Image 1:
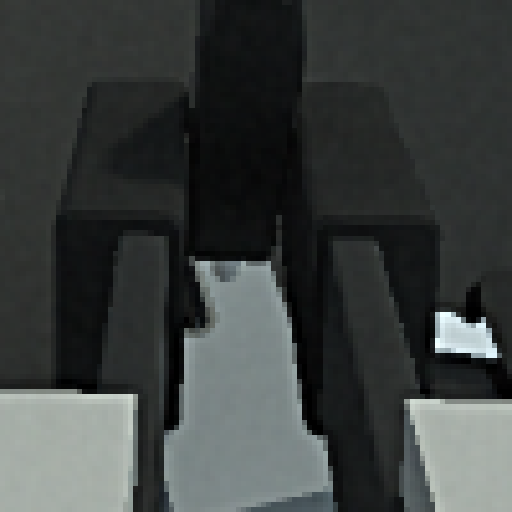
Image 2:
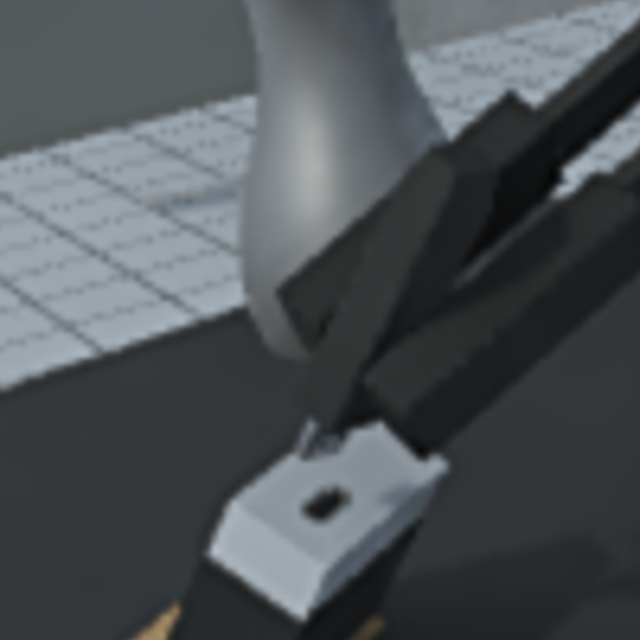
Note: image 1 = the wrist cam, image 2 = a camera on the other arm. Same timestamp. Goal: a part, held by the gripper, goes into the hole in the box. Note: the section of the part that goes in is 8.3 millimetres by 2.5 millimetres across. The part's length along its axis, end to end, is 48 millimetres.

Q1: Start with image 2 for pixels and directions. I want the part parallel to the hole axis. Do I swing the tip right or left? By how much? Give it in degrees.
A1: 1 degree right
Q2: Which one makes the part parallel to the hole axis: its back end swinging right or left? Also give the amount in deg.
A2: 1 degree left
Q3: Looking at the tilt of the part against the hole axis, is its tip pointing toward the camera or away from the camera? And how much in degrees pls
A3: 5 degrees toward
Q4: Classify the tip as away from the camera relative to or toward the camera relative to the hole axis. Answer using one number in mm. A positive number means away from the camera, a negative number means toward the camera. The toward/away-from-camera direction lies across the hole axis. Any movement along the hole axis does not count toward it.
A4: 0.6
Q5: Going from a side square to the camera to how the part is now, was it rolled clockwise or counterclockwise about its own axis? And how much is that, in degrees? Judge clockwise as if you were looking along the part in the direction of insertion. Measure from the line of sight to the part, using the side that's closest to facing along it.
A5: Unclear from this view: probably between 45 degrees clockwise and 5 degrees clockwise. A closer look or another angle would help.
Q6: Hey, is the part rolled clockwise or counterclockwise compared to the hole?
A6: Clockwise
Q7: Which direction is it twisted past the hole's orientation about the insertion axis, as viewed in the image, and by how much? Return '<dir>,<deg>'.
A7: clockwise,16
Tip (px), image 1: (225, 242)
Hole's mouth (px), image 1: (185, 291)
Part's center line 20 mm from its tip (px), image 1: (237, 139)
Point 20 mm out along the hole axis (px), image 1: (187, 181)
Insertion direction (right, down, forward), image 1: [0.01, 0.55, 0.83]
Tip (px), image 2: (317, 452)
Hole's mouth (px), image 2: (326, 504)
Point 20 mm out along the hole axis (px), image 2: (378, 394)
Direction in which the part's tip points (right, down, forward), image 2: [-0.43, 0.75, 0.51]
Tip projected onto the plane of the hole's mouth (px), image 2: (300, 489)
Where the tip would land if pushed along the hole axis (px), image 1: (224, 278)
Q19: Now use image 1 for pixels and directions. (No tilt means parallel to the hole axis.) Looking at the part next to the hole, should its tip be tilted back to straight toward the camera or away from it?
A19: Its tip should be tilted back toward the camera.
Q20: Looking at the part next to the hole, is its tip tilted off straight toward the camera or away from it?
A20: Its tip is tilted off away from the camera.
